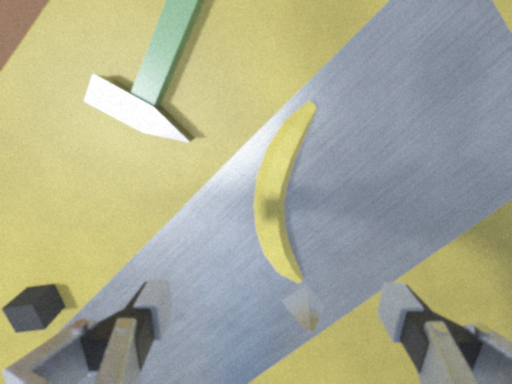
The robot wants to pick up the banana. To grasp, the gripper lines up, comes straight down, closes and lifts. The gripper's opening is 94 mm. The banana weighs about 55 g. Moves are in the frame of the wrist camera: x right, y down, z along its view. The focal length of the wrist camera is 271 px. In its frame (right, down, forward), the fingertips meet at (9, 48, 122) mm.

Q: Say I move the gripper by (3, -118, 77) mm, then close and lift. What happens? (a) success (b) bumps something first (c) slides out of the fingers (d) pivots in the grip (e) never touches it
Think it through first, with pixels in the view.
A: Open fingertips: (207, 94) and (335, 96)
Their height above the table: 14 mm
Way in: clear.
Between the pads: nothing. They close 4 mm short of it.
Answer: e

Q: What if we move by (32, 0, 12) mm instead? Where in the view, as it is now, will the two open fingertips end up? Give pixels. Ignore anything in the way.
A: (244, 286) and (434, 289)

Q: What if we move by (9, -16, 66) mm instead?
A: (213, 236) and (348, 238)
